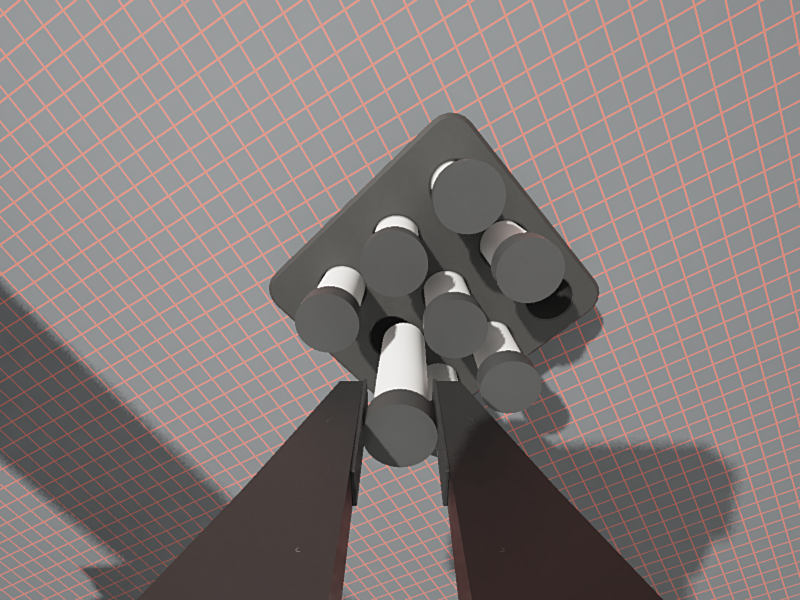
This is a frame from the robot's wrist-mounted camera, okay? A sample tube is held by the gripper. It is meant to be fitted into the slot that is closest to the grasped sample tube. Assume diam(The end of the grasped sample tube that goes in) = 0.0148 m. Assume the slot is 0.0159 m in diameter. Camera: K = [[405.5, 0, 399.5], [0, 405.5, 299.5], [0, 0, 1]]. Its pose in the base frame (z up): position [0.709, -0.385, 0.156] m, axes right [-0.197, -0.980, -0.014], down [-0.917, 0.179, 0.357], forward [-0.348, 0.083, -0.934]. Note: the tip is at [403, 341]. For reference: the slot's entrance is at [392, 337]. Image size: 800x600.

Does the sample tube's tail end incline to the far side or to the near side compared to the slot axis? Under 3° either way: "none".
none
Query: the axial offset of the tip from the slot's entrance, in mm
1.3
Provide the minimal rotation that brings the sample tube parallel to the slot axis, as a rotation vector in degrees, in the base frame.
[1, -2, 0]
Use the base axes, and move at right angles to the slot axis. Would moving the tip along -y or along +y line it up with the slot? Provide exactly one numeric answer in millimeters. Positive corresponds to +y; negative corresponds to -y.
3.9
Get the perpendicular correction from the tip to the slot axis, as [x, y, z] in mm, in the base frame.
[1.5, 3.9, 0.0]
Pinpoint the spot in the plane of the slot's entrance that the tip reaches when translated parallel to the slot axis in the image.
[403, 339]
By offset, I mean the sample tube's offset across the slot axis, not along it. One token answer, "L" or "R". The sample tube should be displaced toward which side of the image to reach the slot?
L
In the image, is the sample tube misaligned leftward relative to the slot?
No
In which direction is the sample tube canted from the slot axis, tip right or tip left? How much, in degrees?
1° right
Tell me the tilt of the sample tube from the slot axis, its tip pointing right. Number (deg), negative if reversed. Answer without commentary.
1
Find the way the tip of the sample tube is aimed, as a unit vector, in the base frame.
[-0.03, -0.01, -1.00]
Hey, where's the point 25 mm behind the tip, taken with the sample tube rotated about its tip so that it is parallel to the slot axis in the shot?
[403, 379]
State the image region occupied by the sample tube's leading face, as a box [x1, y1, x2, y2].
[385, 324, 422, 357]
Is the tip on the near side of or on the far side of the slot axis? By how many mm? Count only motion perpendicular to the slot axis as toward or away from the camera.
0.6 mm to the far side
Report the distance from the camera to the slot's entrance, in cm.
14.6 cm
